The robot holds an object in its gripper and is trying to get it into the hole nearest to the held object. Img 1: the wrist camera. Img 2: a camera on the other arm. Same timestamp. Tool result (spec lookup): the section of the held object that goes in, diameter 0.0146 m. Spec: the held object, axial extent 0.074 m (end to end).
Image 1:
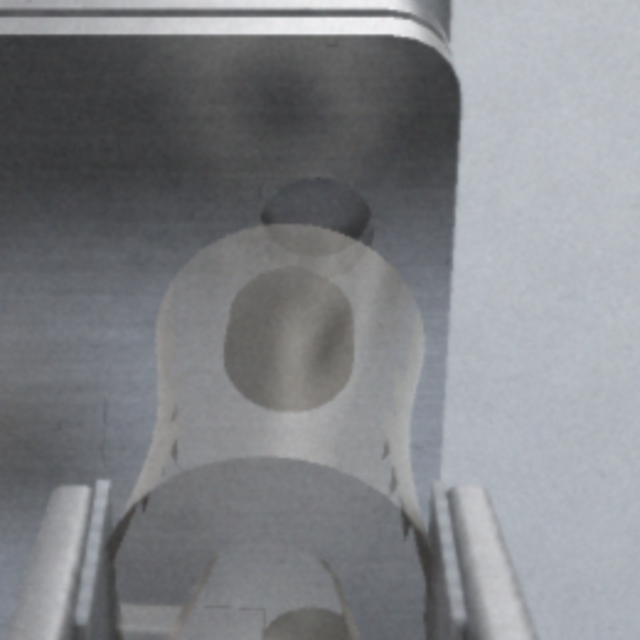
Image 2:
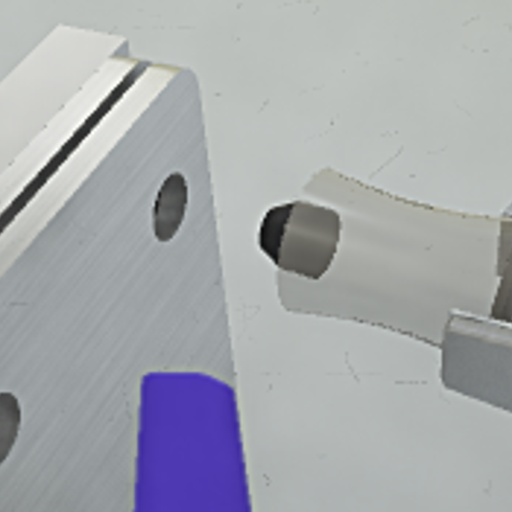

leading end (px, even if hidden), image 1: (293, 300)
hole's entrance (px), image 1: (316, 229)
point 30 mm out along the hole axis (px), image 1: (323, 348)
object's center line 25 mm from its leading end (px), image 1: (283, 419)
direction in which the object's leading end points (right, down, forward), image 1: [0.05, -0.42, 0.91]
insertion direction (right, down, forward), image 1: [0.00, -0.43, 0.90]
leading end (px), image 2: (269, 229)
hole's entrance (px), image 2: (170, 207)
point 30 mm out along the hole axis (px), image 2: (295, 238)
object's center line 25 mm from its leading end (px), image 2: (379, 259)
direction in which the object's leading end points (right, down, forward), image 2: [-0.87, -0.31, 0.39]
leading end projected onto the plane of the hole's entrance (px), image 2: (160, 202)
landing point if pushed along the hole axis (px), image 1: (290, 203)

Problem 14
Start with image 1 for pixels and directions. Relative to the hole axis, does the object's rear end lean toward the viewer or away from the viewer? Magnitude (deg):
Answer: 1° toward

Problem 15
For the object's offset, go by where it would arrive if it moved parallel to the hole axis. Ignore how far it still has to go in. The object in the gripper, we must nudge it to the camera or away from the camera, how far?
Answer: Away from the camera, 4.2 mm.

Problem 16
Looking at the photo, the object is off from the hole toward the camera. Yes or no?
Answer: Yes

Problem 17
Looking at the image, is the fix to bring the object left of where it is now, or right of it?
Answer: The fix is to bring it right.

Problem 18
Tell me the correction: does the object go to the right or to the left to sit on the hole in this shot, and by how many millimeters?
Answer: To the right, 3.3 millimeters
